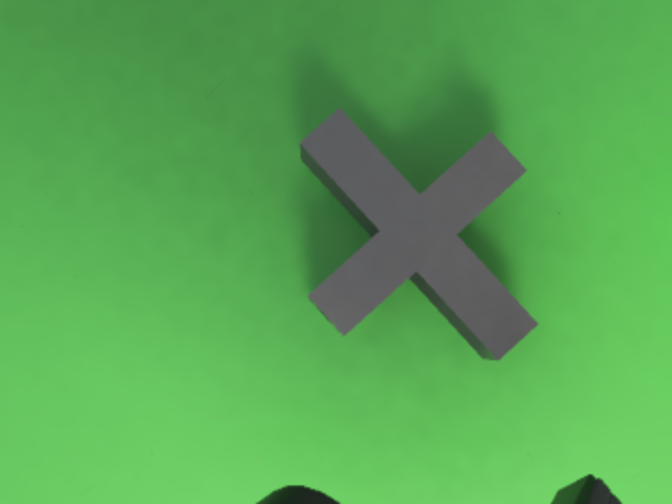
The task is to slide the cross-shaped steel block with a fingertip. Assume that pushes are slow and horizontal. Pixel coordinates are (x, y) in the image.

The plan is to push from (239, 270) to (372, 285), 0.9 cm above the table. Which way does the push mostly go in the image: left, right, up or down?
right

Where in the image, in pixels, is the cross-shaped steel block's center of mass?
(413, 237)

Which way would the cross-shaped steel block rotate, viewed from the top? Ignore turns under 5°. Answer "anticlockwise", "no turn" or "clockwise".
anticlockwise
